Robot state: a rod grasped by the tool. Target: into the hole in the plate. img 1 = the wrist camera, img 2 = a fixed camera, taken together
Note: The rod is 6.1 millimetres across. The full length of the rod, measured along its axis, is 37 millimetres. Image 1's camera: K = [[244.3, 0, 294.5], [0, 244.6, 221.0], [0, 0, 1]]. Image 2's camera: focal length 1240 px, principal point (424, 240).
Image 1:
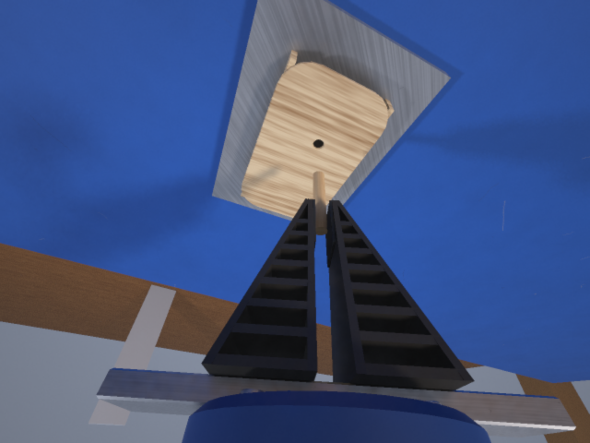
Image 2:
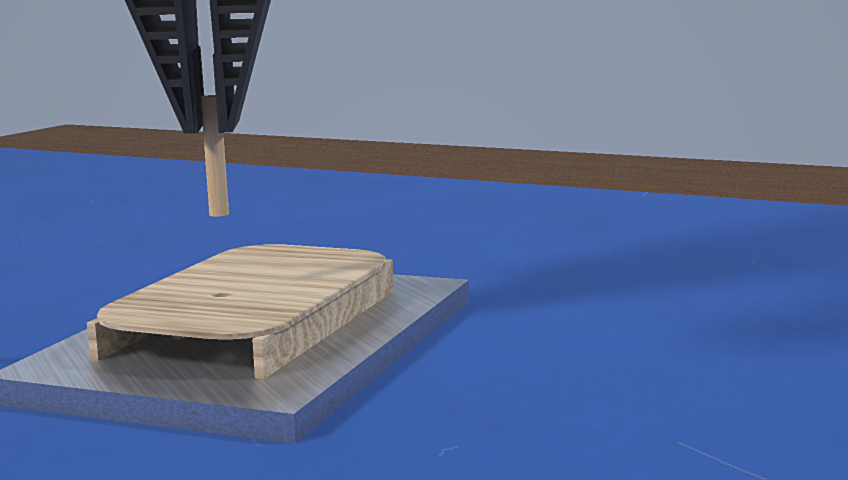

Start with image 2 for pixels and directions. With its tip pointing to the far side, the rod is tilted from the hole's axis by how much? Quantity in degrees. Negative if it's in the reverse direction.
-1
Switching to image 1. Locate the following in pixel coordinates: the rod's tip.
(318, 175)
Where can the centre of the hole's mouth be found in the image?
(318, 144)
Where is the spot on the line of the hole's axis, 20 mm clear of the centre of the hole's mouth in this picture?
(318, 165)
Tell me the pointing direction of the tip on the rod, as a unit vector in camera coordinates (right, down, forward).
[0.04, -0.77, 0.64]
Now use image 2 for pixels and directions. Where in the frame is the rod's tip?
(219, 214)
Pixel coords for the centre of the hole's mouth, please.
(222, 293)
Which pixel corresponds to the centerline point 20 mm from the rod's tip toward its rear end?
(214, 151)
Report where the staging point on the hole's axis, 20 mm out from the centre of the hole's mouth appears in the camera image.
(218, 232)
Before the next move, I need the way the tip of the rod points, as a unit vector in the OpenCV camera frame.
[0.04, 0.98, 0.22]
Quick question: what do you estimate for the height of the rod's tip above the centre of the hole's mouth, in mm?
25.4 mm
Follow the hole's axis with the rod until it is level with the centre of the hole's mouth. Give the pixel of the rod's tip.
(224, 291)
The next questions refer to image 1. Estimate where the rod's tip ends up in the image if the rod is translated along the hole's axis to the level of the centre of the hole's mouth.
(317, 148)
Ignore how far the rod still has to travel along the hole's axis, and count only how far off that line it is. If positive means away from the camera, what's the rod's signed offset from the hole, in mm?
+2.5 mm
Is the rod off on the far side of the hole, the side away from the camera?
Yes
